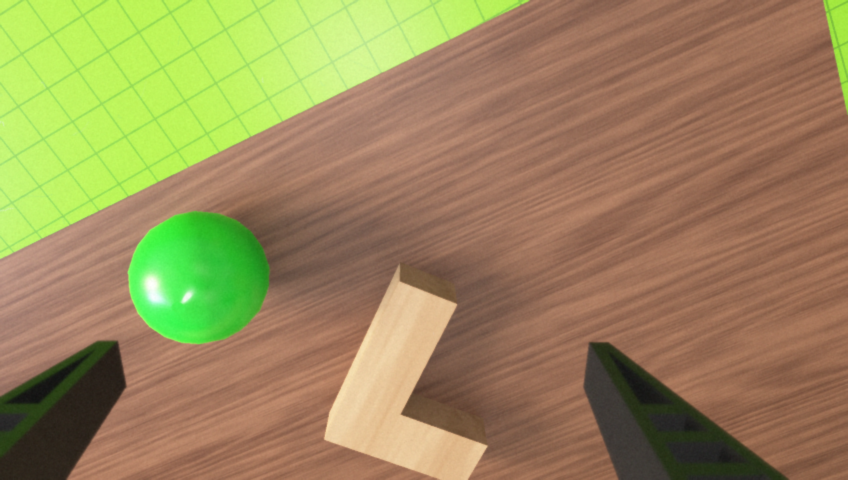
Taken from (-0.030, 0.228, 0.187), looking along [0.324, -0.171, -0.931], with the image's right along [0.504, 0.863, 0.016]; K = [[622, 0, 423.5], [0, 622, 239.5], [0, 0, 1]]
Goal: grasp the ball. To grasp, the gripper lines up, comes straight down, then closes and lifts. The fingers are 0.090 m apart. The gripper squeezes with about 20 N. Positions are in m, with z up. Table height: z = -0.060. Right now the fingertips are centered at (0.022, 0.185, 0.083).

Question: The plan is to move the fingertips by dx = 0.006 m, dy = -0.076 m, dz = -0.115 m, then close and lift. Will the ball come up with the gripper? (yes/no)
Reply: yes
